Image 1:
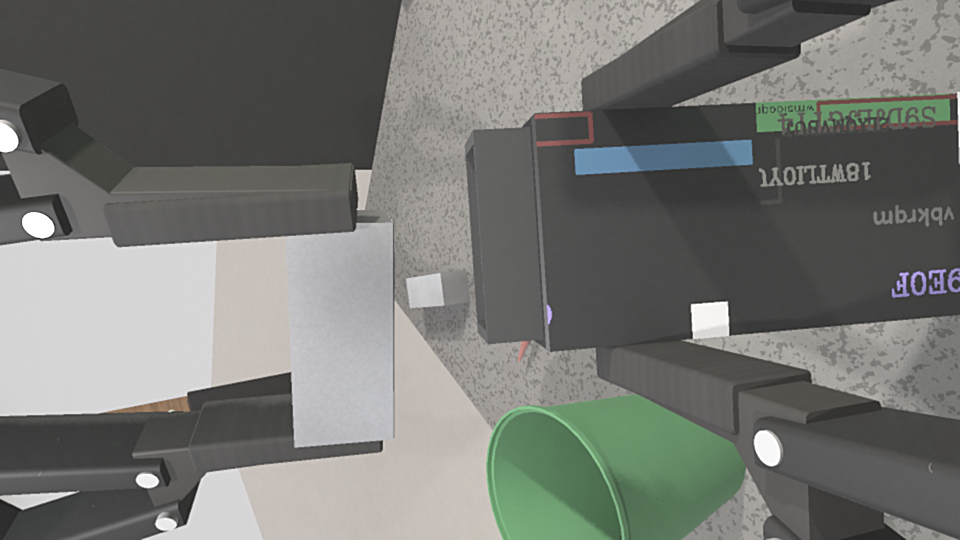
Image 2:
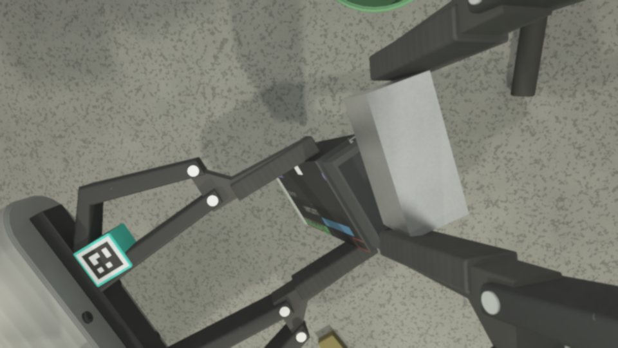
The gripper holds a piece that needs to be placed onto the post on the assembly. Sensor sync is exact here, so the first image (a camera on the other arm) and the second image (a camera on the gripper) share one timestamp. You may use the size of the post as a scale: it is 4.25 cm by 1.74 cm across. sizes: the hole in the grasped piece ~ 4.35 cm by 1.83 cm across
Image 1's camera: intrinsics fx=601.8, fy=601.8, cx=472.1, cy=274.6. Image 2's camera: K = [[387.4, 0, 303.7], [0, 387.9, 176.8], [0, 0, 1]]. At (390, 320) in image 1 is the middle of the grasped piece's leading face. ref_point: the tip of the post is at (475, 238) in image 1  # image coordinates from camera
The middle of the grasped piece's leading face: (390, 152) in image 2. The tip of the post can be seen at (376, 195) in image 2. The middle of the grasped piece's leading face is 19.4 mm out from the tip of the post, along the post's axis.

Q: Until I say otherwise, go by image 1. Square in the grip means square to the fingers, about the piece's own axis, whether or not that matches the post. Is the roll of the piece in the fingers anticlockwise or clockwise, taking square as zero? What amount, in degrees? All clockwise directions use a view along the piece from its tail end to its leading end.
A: 17.5° anticlockwise
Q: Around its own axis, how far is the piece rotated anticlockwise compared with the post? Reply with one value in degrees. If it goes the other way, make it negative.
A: -11.0
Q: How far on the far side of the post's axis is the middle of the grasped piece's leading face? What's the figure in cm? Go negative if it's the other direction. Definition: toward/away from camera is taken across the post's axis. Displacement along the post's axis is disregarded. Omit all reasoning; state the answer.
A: 0.6
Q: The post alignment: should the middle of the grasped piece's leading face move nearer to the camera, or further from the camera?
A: Nearer
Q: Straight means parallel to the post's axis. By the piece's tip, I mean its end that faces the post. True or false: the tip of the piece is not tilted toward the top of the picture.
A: True
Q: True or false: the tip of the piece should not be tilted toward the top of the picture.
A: False
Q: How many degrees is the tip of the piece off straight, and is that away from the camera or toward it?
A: 6.6°, away from the camera
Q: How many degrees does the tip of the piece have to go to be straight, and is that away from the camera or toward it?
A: 6.6°, toward the camera
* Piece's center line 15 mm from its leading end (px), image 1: (319, 323)
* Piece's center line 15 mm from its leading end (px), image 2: (411, 155)
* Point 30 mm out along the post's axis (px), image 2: (419, 202)
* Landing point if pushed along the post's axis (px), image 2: (365, 154)
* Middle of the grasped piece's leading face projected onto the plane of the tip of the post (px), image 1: (478, 313)
